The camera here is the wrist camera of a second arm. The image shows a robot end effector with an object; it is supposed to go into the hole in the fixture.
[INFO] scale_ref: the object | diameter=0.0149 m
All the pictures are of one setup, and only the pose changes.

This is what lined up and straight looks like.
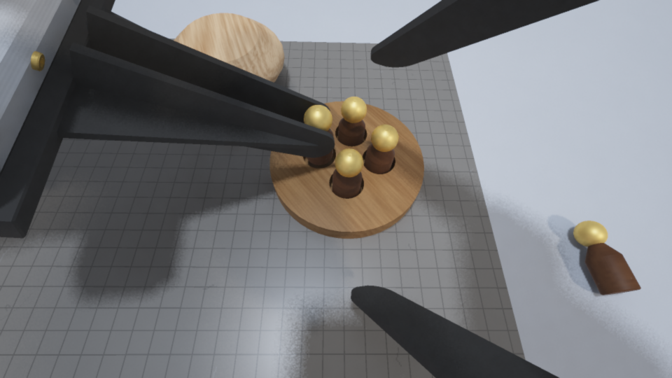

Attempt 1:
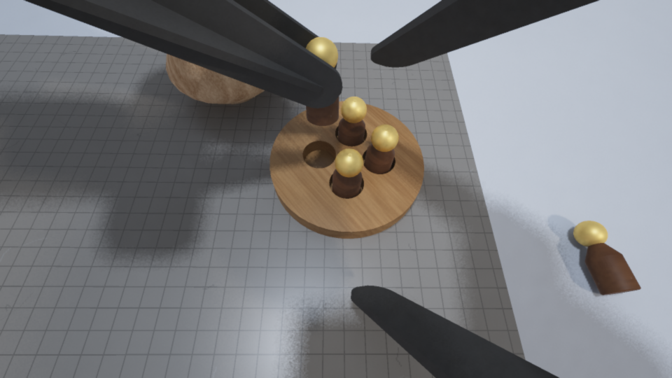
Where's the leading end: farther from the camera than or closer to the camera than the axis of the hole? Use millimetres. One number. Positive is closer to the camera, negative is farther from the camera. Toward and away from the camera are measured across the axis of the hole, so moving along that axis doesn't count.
-0.3

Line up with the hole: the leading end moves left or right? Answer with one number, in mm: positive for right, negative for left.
-2.1
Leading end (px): (322, 117)
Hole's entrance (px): (319, 154)
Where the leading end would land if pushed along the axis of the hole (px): (323, 153)
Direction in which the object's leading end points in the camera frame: [-0.01, 0.70, 0.72]

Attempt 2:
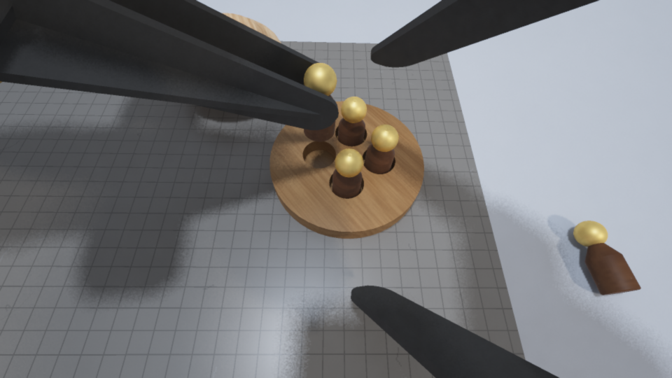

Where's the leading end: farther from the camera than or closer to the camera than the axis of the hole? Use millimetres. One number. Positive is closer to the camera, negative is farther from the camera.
1.8

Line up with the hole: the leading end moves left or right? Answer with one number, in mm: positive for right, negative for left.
-0.3
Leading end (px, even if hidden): (319, 130)
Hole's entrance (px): (319, 154)
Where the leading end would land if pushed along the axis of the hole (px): (320, 156)
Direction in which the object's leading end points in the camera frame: [-0.06, 0.56, 0.83]

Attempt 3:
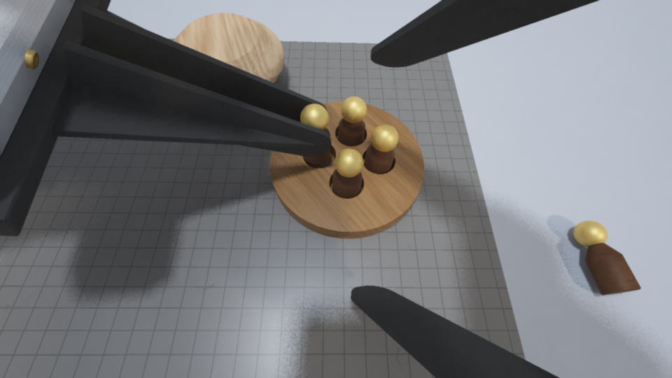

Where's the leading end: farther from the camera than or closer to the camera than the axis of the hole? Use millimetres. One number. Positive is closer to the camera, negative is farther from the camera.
-0.5

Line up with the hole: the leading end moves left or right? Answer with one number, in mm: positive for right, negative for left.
1.6
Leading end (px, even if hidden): (316, 153)
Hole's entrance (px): (319, 154)
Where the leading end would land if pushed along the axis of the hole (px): (316, 153)
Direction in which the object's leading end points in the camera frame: [-0.03, 0.47, 0.88]

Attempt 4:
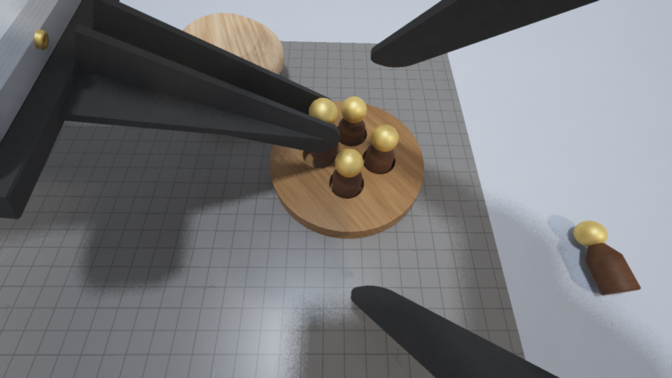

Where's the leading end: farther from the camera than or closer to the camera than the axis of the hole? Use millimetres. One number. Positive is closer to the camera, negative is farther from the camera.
0.0

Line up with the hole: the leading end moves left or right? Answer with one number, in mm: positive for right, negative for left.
-2.5
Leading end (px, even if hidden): (323, 150)
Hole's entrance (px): (319, 154)
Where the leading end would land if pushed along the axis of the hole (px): (323, 154)
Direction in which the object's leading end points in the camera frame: [-0.02, 0.51, 0.86]

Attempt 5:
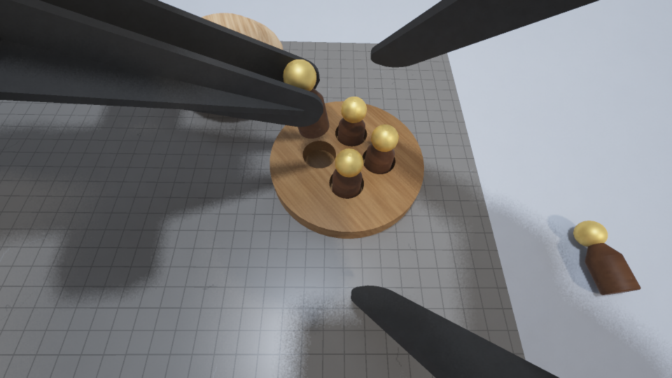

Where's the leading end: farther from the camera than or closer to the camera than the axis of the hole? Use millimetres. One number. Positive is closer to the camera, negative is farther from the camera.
0.5

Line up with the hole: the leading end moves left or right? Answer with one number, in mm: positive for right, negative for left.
2.0
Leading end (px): (314, 128)
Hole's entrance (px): (319, 154)
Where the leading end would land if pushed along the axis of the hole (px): (315, 155)
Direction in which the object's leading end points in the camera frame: [0.15, 0.56, 0.81]
